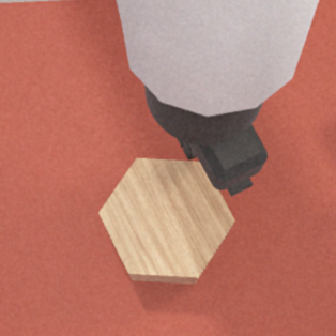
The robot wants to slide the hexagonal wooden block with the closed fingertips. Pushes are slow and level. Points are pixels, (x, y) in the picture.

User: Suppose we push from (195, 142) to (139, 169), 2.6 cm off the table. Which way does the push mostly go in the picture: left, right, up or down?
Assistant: left

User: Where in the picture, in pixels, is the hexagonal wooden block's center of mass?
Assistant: (166, 223)

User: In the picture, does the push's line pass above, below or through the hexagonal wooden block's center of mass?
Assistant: Above it

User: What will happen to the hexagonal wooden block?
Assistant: It slides, and turns counterclockwise by about 20° (seen from above).
